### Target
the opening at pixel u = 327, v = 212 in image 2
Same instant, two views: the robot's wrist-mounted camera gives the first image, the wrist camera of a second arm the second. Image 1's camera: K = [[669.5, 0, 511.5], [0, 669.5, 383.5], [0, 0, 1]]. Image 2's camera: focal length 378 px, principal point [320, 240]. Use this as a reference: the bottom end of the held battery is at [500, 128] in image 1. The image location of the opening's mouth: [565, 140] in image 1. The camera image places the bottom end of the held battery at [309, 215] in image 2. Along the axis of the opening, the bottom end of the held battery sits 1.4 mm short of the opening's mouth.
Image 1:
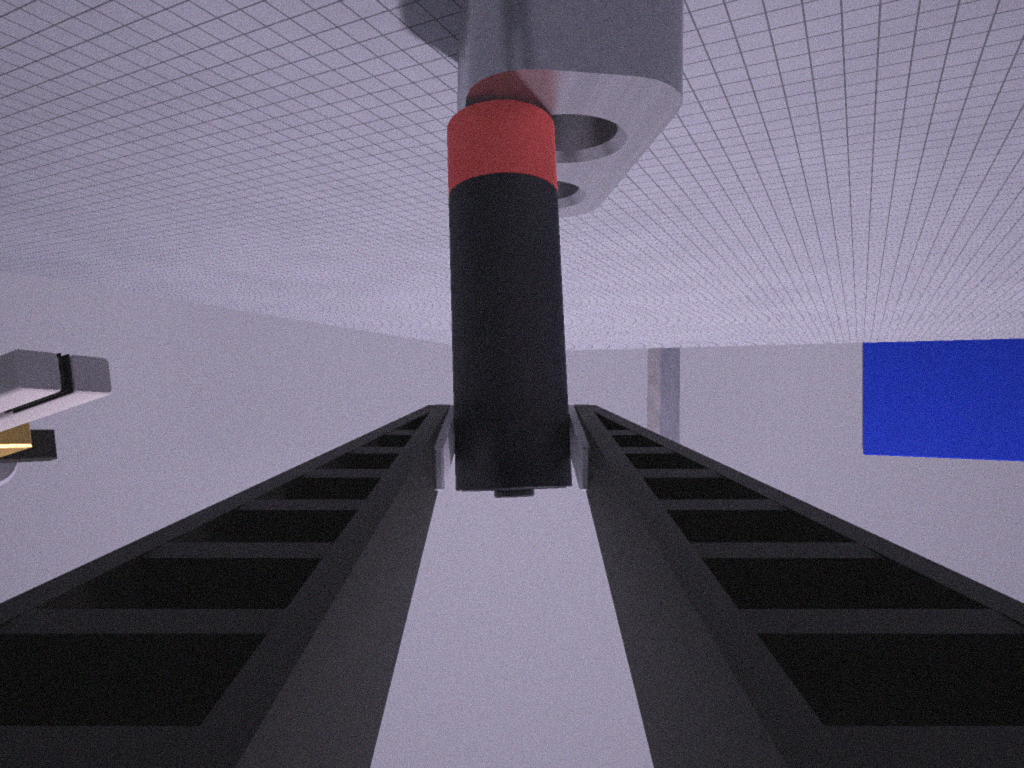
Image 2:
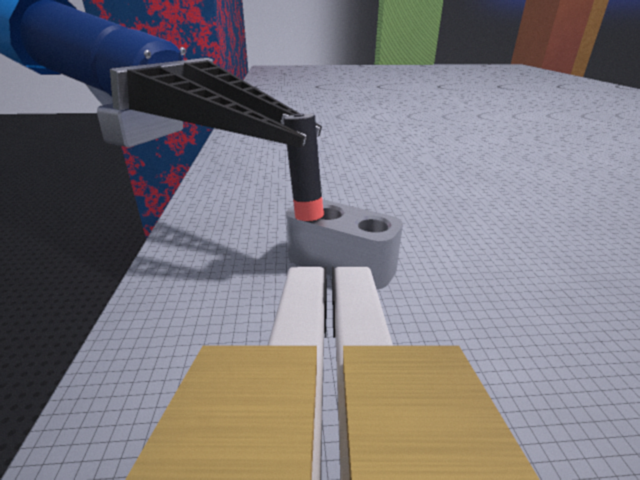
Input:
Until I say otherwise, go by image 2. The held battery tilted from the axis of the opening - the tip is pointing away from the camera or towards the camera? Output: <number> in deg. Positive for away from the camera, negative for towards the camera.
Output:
-5
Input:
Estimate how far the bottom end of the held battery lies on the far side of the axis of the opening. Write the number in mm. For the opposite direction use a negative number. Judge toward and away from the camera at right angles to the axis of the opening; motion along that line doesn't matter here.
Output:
-9
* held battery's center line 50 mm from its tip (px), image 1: [509, 380]
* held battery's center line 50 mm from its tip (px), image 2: [302, 147]
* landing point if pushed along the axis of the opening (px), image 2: [309, 217]
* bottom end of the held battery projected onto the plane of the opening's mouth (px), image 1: [500, 121]
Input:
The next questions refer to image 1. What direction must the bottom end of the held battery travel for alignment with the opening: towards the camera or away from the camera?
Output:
away
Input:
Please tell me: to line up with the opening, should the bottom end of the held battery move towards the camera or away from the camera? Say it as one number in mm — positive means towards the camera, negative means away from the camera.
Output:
-9
